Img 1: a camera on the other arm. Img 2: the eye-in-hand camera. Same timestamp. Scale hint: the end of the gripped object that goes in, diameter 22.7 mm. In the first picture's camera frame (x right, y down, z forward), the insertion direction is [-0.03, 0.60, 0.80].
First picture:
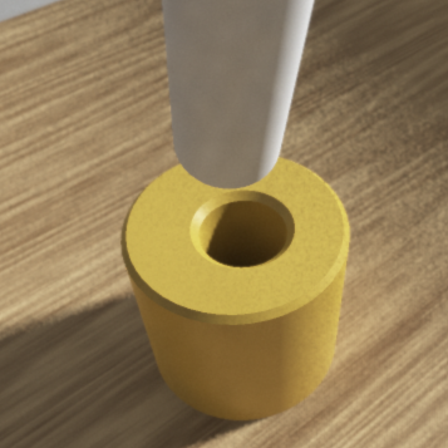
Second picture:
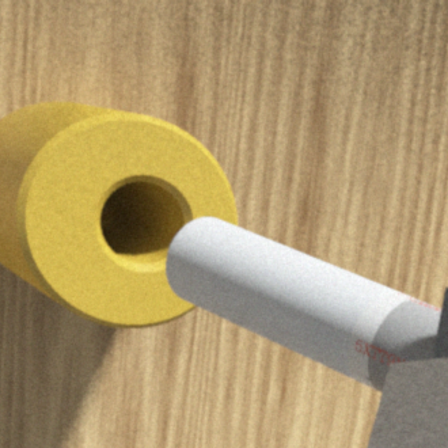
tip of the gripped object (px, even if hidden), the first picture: (227, 143)
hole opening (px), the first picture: (242, 227)
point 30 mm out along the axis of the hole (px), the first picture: (236, 138)
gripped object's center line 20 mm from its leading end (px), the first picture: (231, 87)
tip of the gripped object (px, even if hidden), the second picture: (200, 259)
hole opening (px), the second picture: (146, 224)
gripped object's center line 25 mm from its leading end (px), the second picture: (270, 289)
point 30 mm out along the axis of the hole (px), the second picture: (190, 242)
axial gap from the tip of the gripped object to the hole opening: 31.8 mm
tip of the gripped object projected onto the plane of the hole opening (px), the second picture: (152, 238)
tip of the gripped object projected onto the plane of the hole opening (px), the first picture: (235, 239)
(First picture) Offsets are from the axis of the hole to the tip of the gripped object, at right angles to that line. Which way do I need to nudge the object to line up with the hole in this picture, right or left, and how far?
Right, 2.0 mm
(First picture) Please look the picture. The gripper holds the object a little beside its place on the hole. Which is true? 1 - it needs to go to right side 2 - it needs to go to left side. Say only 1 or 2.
1
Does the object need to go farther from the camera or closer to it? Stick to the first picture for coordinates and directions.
Farther from the camera, by 3.8 mm.
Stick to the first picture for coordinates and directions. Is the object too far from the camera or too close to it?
Too close to the camera, by 3.8 mm.
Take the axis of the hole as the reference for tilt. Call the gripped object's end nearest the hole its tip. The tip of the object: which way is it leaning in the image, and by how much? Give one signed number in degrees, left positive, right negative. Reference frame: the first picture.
5°
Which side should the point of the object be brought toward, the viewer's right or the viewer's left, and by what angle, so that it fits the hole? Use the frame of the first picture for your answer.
The viewer's right, 5°
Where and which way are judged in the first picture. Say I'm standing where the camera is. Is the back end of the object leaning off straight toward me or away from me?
Toward
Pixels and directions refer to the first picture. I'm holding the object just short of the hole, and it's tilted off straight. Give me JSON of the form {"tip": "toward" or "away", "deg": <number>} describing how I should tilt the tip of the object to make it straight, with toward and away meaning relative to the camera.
{"tip": "toward", "deg": 18}
